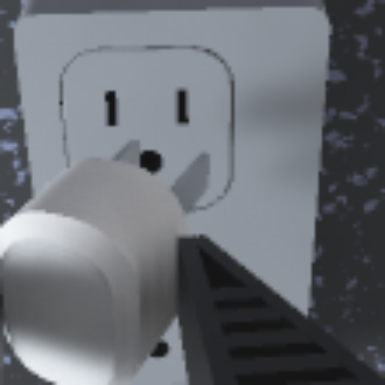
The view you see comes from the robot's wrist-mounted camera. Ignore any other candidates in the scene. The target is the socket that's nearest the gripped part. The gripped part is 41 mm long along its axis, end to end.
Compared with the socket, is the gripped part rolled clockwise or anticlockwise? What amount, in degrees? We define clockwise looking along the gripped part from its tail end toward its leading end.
Clockwise, 1°
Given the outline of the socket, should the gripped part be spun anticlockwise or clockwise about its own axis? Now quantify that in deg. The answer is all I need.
Anticlockwise, 1°
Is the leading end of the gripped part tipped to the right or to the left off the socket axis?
Right
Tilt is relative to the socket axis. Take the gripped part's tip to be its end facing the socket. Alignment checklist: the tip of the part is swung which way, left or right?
right
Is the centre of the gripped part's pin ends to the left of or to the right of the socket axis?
Right
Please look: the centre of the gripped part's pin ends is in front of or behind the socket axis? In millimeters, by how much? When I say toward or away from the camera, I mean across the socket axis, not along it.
Behind, 3 mm
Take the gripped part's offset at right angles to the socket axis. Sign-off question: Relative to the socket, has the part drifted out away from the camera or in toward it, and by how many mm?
Out away from the camera, 3 mm
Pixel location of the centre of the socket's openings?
(148, 134)
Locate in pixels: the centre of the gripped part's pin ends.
(170, 189)
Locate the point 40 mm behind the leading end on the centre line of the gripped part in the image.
(59, 315)
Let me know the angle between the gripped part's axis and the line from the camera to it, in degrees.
36°
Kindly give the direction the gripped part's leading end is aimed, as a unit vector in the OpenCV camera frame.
[0.42, -0.52, 0.74]
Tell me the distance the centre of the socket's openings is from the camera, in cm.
17.5 cm
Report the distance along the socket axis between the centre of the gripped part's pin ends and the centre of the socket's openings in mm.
14 mm
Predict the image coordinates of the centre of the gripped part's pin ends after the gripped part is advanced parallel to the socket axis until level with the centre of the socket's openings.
(171, 150)
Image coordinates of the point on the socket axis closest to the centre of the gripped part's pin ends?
(145, 172)
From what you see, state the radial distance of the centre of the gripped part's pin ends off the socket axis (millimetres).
5 mm
